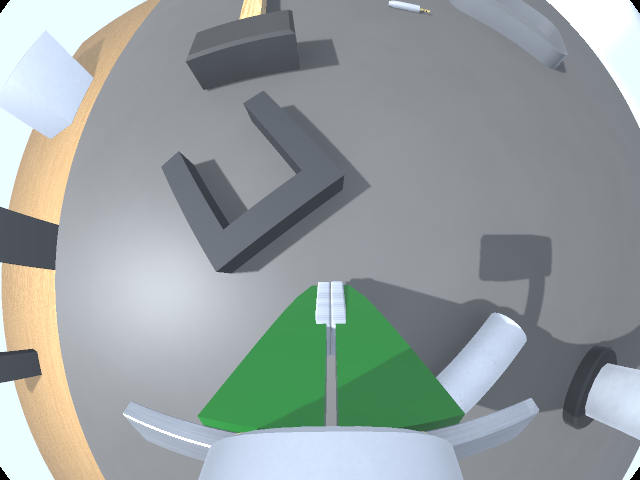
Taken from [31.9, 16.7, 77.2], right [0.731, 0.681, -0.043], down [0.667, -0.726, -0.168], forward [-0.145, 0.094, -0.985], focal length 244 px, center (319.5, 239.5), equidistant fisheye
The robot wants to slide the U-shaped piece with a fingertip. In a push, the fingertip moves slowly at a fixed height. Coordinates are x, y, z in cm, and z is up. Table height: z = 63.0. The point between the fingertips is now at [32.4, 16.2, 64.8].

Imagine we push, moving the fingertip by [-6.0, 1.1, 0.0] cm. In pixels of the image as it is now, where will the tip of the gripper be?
[264, 203]

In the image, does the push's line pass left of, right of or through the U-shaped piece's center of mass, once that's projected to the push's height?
Through it

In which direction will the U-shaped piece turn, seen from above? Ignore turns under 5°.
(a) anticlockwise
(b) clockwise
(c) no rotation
c

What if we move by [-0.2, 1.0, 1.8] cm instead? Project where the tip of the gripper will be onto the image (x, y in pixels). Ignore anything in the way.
[342, 277]

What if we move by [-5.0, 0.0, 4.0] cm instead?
[235, 209]

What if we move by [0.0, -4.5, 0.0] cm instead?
[272, 354]
